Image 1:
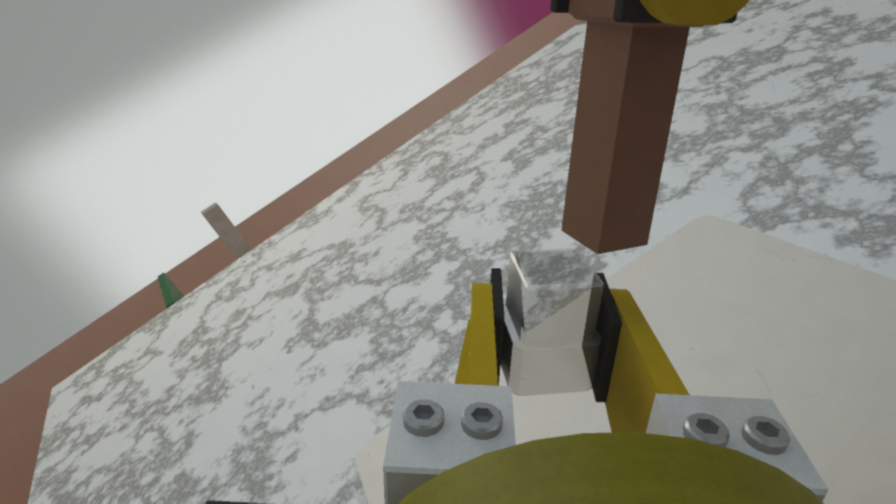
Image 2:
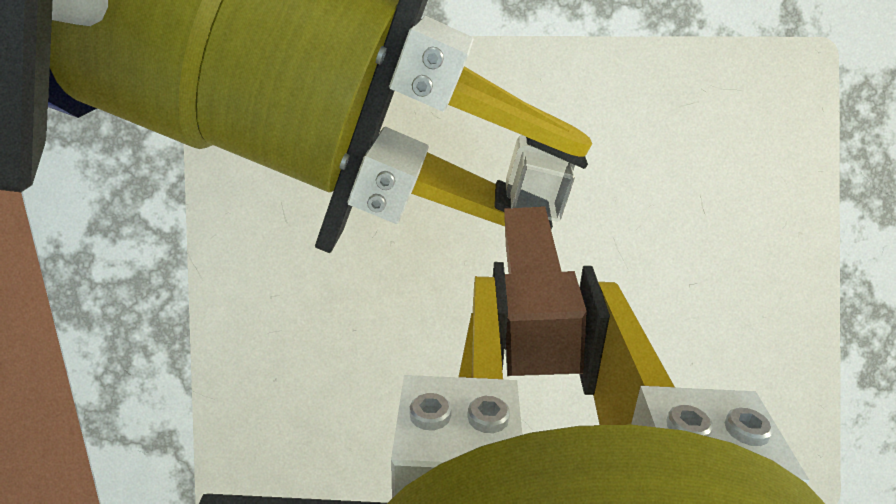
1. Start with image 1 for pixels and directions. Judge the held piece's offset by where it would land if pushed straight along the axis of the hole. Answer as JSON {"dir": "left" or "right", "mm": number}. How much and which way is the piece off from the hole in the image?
{"dir": "right", "mm": 8}
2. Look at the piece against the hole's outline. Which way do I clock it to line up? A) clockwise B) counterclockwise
A
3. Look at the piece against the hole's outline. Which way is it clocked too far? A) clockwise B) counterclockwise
B
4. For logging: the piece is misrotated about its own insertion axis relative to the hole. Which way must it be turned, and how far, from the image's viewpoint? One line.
clockwise 16 degrees
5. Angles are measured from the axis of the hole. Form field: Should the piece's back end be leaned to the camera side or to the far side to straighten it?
The back end should be leaned 3° to the camera side.
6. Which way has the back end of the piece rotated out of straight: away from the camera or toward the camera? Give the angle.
Away from the camera, 3°
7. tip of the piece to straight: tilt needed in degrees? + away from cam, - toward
+3°
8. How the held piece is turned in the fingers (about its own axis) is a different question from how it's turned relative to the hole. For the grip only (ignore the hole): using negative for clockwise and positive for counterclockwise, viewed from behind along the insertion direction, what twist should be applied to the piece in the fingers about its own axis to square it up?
-6°
